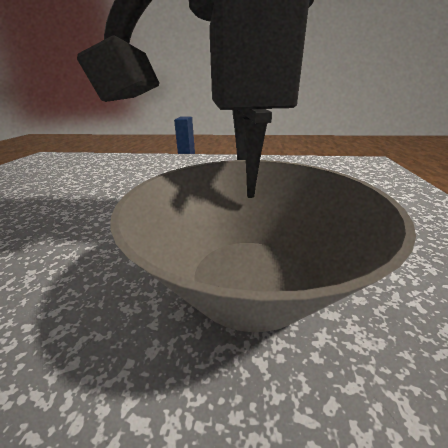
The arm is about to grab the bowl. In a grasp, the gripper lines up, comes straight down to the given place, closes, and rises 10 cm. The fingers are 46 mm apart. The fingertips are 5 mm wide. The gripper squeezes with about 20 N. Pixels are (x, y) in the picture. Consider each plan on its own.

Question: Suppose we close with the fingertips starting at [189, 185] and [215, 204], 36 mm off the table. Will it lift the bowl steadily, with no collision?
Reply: No.

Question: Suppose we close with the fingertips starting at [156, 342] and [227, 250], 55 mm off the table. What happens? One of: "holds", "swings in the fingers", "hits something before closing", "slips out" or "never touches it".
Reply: swings in the fingers
